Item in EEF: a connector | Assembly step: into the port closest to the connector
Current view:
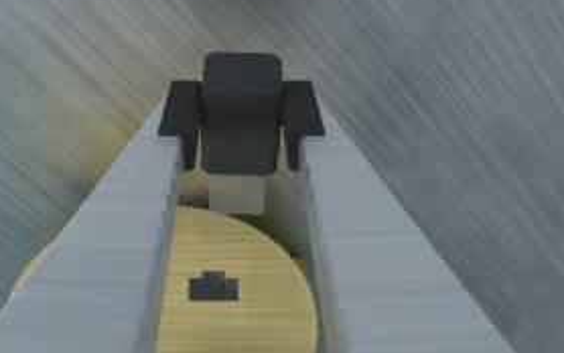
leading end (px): (236, 203)
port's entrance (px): (213, 289)
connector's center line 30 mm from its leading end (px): (241, 98)
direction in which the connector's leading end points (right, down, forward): [-0.04, 0.81, 0.58]
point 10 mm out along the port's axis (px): (212, 264)
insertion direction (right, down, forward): [0.00, 0.83, 0.56]

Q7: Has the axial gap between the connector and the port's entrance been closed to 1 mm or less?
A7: no
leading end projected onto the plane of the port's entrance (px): (237, 290)
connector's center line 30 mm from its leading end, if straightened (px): (235, 95)

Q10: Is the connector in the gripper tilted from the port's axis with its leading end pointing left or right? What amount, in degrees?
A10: left, 2.1°

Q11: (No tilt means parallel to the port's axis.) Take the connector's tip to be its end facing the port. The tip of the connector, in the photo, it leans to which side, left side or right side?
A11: left

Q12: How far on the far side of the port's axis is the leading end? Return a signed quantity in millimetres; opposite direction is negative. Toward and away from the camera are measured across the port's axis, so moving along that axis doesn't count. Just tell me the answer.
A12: -0.5

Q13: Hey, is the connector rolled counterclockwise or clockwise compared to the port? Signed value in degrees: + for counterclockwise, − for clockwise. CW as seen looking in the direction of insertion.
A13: -0.5
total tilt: 2.7°
